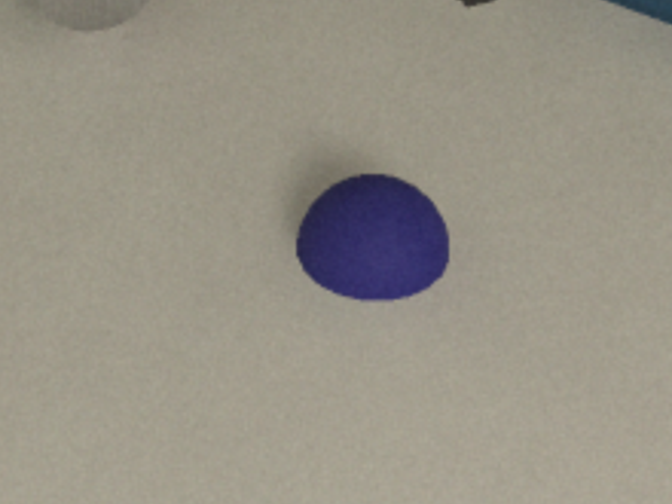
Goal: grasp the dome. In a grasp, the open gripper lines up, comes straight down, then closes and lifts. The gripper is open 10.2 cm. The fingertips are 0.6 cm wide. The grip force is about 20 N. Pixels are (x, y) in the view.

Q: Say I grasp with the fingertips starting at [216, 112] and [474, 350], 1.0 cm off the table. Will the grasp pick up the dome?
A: No
